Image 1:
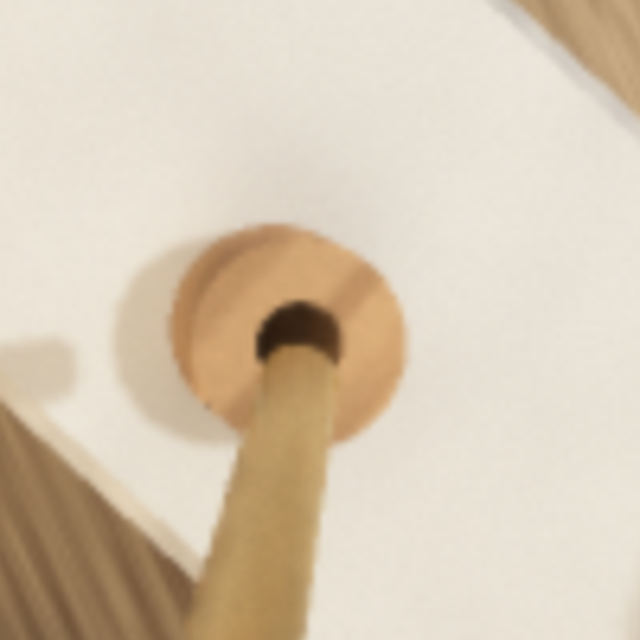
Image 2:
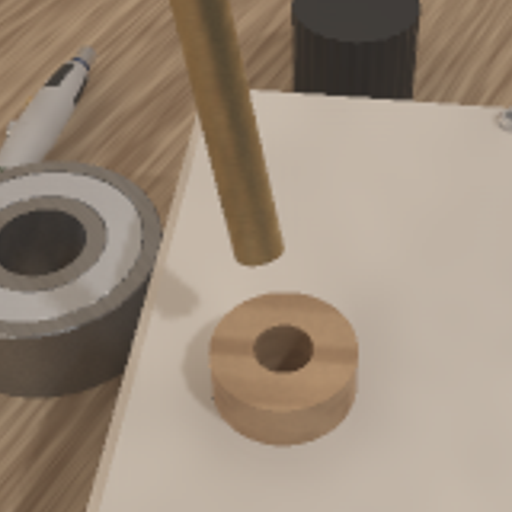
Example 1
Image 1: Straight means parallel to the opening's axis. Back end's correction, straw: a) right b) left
a
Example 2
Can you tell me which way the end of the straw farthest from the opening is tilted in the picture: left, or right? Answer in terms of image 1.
Left
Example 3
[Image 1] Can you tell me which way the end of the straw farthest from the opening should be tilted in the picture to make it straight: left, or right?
Right
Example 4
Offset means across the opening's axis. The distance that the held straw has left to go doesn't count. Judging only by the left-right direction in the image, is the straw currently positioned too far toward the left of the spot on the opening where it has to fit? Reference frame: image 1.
Yes
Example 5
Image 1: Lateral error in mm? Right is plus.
-3.9 mm
